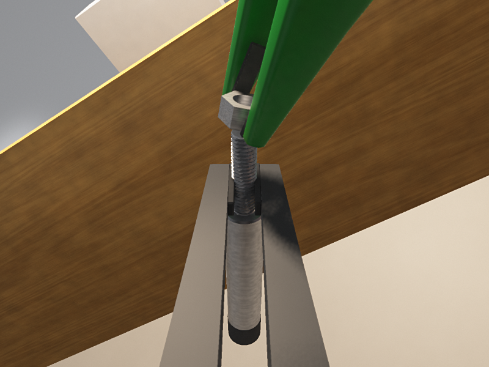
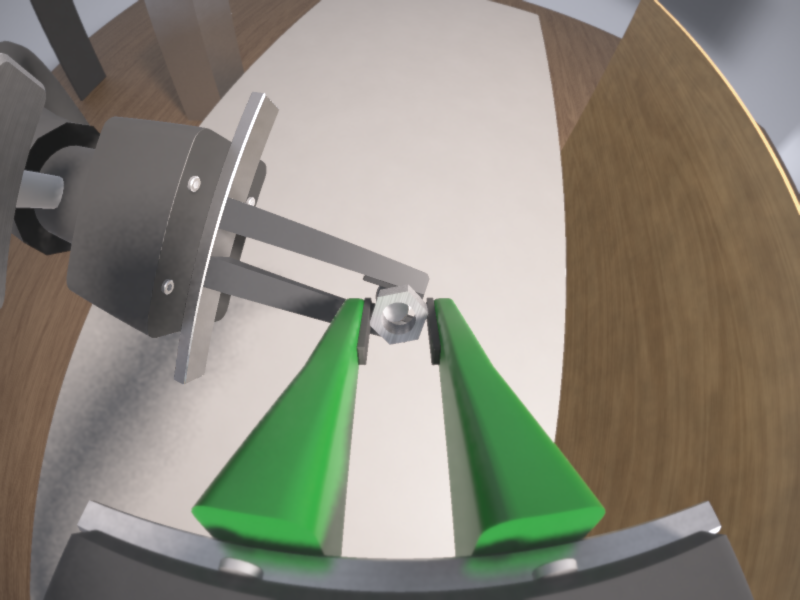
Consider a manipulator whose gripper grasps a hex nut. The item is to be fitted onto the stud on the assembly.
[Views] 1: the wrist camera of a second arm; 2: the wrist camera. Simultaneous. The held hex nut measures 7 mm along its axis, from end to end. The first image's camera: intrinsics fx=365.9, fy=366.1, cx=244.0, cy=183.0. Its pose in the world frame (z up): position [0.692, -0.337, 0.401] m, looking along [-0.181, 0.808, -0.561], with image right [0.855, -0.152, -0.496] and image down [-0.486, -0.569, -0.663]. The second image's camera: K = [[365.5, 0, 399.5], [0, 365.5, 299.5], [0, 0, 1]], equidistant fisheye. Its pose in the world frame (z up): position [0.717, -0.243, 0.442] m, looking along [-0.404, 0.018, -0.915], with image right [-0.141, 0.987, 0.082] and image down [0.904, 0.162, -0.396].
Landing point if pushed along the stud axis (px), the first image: (242, 129)
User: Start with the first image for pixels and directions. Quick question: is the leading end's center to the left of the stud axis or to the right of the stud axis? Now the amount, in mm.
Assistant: 0 mm
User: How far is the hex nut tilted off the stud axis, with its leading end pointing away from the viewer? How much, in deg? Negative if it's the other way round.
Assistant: -2
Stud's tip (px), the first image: (244, 131)
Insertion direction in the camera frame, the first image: [0.00, 0.82, 0.58]
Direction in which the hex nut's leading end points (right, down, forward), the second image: [0.03, -0.30, 0.95]
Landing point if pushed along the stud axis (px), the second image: (399, 308)
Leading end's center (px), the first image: (242, 122)
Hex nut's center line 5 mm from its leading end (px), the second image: (398, 316)
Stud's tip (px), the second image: (394, 308)
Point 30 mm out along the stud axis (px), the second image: (392, 330)
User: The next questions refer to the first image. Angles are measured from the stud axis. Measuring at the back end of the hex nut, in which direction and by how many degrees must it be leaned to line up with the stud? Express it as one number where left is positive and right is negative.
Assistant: +11°
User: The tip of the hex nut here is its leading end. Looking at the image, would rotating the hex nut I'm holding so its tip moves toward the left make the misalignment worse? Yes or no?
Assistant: Yes
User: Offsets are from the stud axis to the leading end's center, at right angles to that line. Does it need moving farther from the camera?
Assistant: No.
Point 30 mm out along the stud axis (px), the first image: (244, 21)
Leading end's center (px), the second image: (399, 309)
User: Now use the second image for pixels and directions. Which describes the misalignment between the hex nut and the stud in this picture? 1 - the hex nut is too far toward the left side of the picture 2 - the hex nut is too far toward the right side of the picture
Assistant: 2
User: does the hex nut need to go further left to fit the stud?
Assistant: yes
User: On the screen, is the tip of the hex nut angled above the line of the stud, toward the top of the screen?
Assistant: Yes
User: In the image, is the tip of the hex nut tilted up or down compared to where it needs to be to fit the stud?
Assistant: up
